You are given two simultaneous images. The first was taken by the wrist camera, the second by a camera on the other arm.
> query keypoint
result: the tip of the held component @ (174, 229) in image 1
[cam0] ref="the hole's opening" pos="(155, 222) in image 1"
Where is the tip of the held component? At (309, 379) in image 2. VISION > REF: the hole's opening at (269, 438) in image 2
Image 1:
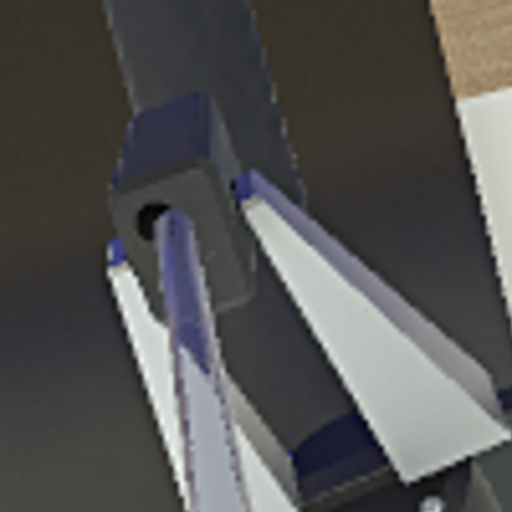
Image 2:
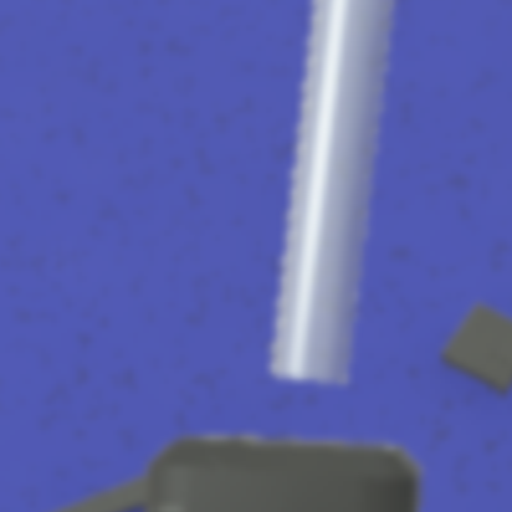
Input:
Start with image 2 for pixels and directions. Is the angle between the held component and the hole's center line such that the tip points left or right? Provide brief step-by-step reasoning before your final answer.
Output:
Tip at (309, 379)
30 mm back along its center line: (348, 55)
If it were straight, that would be at (327, 56)
The difference has a component of 20.2 px right
At about 10.77 px/mm, that's 20.2 / 10.77 = 1.9 mm
Its rear end leans asin(1.9 / 30) = 4° that way, so its tip points left
Answer: Left
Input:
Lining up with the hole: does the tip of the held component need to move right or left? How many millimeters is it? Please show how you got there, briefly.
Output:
Tip at (309, 379), hole at (269, 438)
Gap along the axis ≈ 5.9 mm
Pushed straight in, it lands at (305, 440)
Its miss has a component of 36.1 px right
Scale that way ≈ 10.47 px/mm
Offset = 36.1 / 10.47 = 3.4 mm
Answer: 3.4 mm left
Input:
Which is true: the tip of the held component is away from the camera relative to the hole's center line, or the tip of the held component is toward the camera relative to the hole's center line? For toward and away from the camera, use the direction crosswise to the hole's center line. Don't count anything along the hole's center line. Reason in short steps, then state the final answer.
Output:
Image 2: tip at (309, 379), hole at (269, 438)
Image 1: tip at (174, 229), hole at (155, 222)
Let g be the gap along the axis, d the offset away from image 2's camera, and s the offset to the right in image 2
s ≈ 3.4 mm
In image 2 it looks 5.8 mm out along the axis: 1.0 g + 0.02 d = 5.8
In image 1 it looks 0.8 mm out along the axis: 0.26 g - 0.79 d - 0.56 s = 0.8
Solving: g = 5.8 mm, d = -1.5 mm
Answer: Toward
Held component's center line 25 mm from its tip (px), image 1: (180, 266)
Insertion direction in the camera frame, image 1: [0.01, -0.44, 0.90]
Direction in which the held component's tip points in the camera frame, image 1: [-0.06, -0.44, 0.90]
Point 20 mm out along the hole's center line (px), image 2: (281, 228)
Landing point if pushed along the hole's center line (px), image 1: (174, 221)
